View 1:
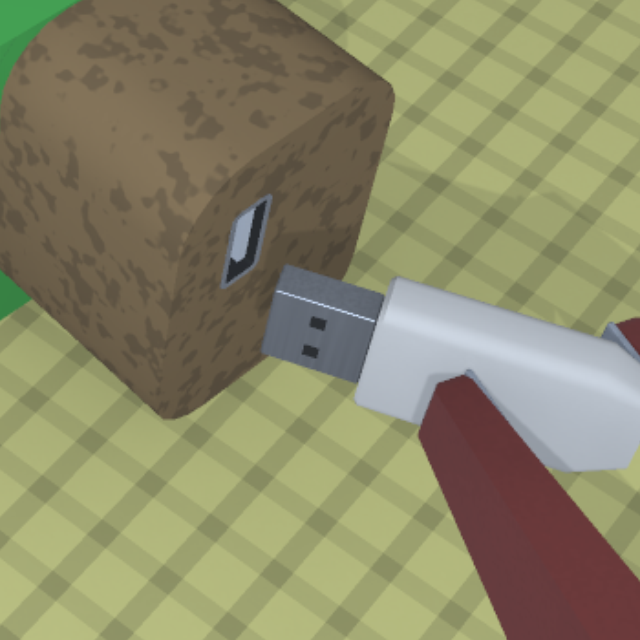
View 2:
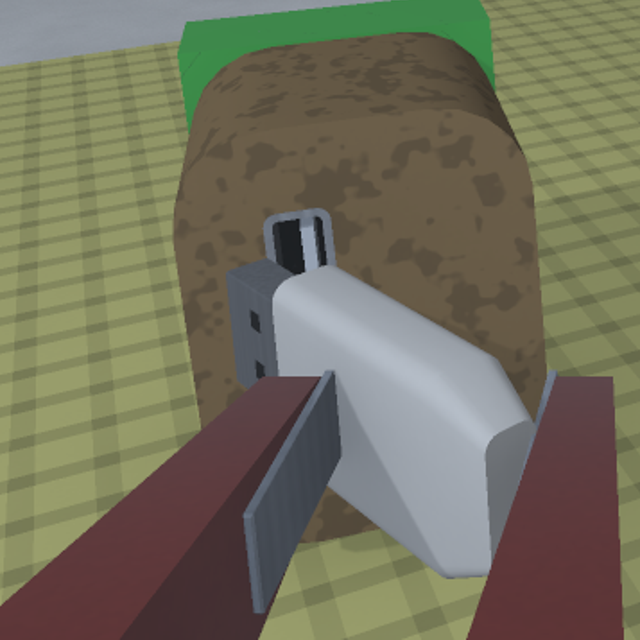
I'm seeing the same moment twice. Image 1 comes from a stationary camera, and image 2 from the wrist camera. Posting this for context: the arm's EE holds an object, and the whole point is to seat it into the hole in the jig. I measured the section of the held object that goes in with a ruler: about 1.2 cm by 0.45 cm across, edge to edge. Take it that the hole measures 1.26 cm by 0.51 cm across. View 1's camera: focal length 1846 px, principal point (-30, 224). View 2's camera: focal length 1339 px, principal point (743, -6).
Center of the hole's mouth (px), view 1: (245, 242)
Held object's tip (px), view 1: (272, 308)
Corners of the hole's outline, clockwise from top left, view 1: (237, 219), (267, 198), (253, 264), (224, 284)
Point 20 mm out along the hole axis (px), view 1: (369, 345)
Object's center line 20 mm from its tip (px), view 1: (439, 361)
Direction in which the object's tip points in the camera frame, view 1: [-0.93, -0.29, 0.23]
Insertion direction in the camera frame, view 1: [-0.65, -0.59, 0.48]
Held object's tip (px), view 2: (252, 319)
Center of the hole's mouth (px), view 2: (303, 273)
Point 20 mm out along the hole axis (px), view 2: (305, 364)
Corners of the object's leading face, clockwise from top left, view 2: (224, 270), (267, 256), (278, 365), (236, 382)
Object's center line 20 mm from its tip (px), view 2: (357, 391)
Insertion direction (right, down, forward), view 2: [-0.31, -0.24, 0.92]
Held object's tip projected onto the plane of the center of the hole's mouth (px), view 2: (254, 279)
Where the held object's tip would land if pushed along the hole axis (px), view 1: (216, 262)
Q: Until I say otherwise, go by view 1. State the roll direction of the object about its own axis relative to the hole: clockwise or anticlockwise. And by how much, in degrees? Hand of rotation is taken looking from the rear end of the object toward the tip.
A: 2° clockwise
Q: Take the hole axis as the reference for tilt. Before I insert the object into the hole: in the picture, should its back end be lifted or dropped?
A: Dropped
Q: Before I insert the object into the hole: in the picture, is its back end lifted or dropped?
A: Lifted
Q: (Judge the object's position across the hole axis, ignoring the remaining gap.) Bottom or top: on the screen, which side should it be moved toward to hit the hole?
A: top
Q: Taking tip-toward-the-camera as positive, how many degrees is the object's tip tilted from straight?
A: 17 degrees
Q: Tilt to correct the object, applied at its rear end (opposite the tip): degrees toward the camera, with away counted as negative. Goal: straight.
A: 17°
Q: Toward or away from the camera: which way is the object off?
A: Toward the camera
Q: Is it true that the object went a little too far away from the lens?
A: No
